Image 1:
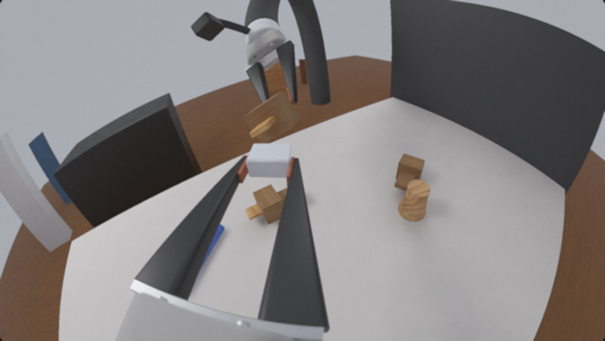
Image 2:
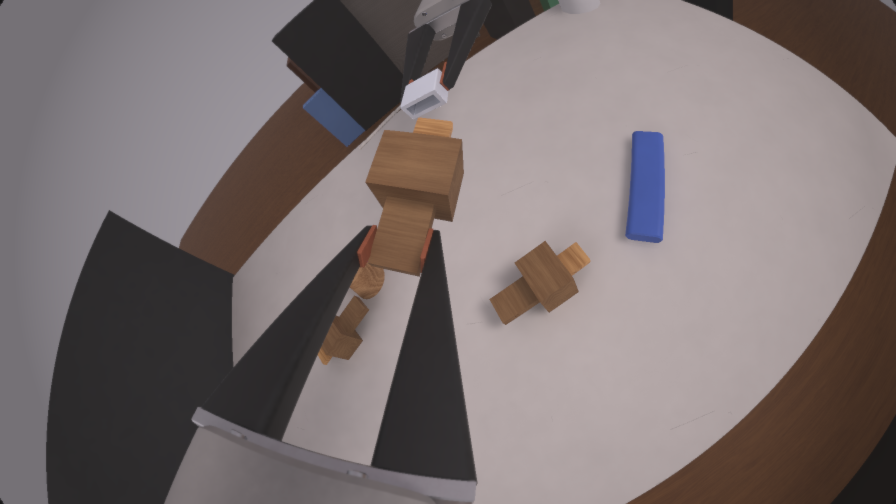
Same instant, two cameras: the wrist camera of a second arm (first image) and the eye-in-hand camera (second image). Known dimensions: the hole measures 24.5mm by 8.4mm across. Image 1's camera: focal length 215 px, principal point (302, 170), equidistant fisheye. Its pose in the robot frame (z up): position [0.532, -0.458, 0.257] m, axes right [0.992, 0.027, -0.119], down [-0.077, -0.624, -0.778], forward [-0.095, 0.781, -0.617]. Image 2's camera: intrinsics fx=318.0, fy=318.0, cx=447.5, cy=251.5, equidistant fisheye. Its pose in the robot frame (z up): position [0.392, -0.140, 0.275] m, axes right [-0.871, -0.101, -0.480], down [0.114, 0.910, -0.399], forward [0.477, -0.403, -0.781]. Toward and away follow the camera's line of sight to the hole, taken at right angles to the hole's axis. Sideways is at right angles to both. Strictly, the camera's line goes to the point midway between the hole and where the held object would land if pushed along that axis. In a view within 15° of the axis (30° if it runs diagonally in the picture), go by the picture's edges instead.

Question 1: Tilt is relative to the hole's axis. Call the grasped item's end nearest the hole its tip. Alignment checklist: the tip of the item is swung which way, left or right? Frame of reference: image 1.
left
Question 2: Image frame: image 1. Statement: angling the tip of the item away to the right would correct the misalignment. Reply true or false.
true
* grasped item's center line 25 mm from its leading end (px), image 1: (267, 121)
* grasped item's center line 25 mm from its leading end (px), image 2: (425, 155)
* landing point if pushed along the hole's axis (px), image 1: (250, 147)
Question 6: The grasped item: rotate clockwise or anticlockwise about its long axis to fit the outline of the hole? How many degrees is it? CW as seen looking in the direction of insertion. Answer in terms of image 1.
33° anticlockwise
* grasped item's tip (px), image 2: (435, 121)
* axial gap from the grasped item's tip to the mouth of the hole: 30.0 mm
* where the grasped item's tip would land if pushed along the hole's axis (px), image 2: (440, 90)
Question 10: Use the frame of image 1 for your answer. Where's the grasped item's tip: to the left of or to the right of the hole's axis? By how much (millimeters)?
18.3 mm left
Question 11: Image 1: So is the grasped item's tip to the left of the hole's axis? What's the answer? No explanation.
yes
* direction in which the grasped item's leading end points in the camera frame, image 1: [-0.22, 0.55, -0.80]
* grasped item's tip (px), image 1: (258, 131)
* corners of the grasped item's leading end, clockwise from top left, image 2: (419, 117), (452, 121), (452, 126), (420, 122)
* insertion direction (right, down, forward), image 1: [-0.03, 0.59, -0.81]
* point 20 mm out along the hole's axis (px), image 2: (419, 125)
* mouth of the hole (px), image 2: (423, 105)
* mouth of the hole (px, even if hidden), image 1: (273, 151)
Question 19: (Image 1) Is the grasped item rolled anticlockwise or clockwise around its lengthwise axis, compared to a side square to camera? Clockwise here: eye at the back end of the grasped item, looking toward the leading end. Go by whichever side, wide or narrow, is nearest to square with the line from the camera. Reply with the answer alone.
anticlockwise
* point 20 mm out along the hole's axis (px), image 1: (276, 140)
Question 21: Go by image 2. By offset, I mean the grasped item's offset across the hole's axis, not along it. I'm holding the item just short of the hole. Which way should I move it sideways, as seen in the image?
Left.
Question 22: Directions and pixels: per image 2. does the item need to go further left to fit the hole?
yes
